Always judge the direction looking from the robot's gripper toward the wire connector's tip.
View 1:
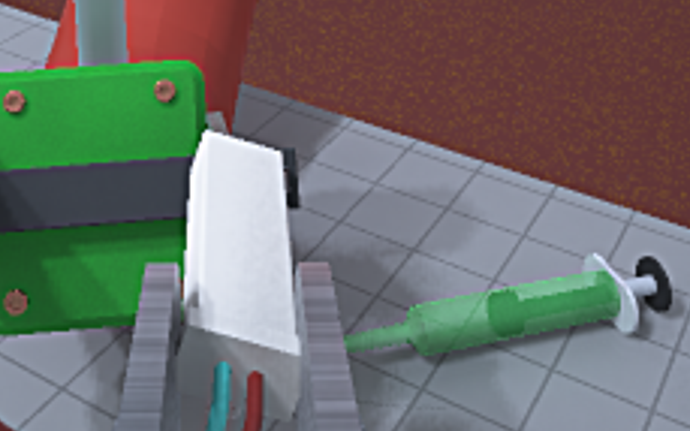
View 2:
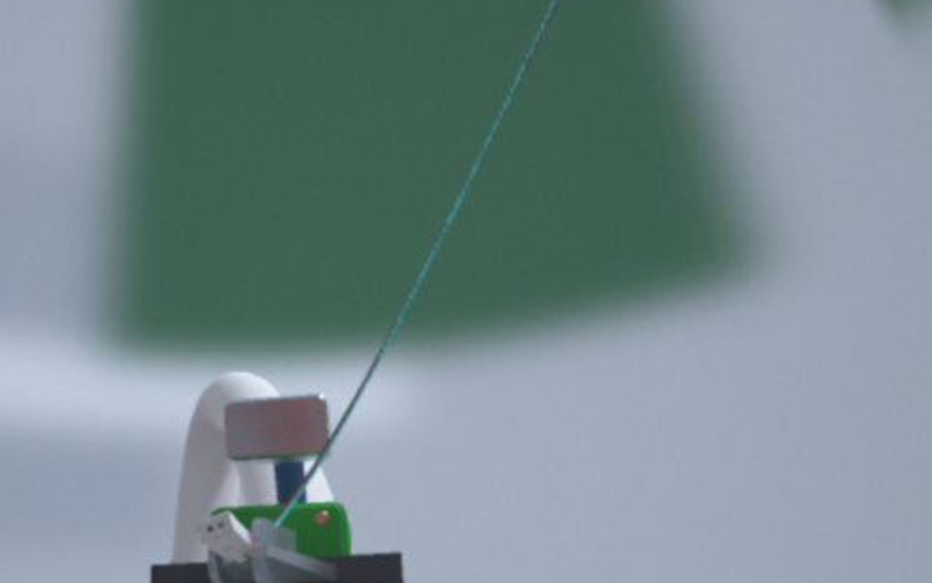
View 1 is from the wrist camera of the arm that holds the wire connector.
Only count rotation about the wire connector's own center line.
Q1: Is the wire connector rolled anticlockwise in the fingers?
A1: No
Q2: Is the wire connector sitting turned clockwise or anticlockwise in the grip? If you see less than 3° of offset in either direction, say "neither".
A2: Clockwise
